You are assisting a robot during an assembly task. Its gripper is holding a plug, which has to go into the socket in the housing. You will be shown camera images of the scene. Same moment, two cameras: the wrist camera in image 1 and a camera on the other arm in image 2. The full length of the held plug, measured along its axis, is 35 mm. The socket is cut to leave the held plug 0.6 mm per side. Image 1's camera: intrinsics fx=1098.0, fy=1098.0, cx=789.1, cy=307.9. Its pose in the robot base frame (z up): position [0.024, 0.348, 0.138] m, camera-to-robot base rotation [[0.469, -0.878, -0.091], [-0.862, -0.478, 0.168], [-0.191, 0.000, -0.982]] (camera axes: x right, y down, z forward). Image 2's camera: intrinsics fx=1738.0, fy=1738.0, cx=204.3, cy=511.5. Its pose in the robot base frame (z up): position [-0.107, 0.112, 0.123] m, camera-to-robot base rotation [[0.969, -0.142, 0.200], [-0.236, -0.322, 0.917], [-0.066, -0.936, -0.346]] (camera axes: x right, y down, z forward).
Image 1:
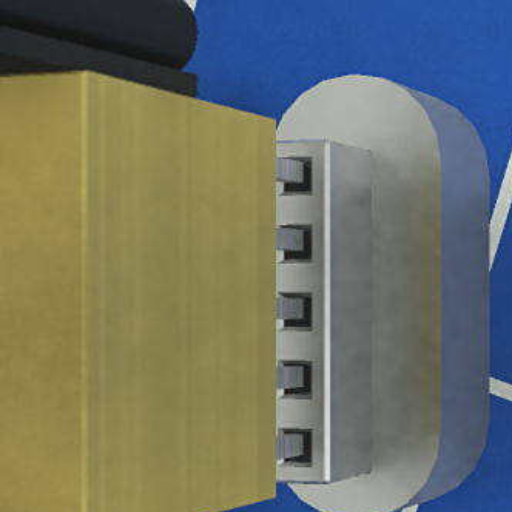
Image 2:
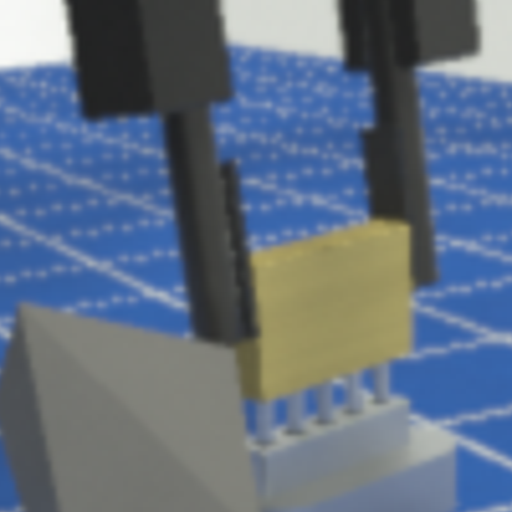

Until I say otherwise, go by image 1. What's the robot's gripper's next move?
It's lined up and straight, so push it straight in.
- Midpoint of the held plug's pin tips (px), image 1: (293, 308)
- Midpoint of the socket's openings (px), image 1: (294, 311)
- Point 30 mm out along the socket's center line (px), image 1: (86, 312)
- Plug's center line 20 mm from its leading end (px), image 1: (166, 308)
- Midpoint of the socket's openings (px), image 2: (324, 420)
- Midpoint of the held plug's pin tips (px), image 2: (325, 419)
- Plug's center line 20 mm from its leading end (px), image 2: (321, 318)
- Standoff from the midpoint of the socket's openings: 0.2 mm
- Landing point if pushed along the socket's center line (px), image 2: (325, 420)
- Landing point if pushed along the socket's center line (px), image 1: (294, 308)
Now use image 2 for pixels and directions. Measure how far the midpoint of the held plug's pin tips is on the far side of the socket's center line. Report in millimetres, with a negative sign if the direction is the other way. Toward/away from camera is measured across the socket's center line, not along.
0.3
